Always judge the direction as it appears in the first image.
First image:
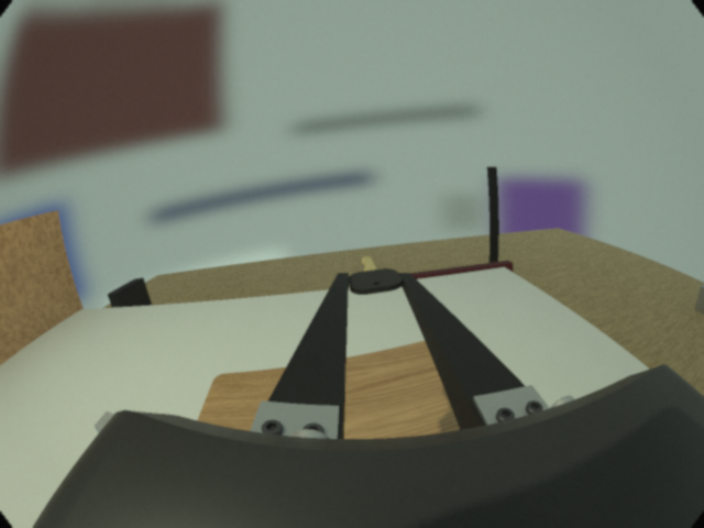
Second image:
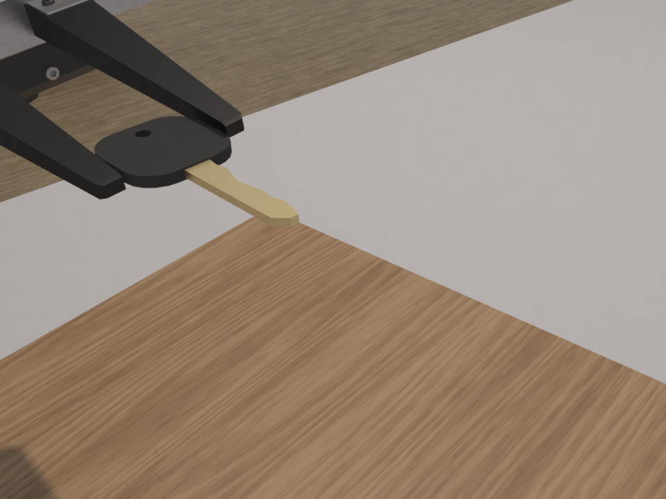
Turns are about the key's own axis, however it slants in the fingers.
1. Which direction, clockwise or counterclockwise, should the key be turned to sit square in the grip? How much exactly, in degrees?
clockwise, 6.8°
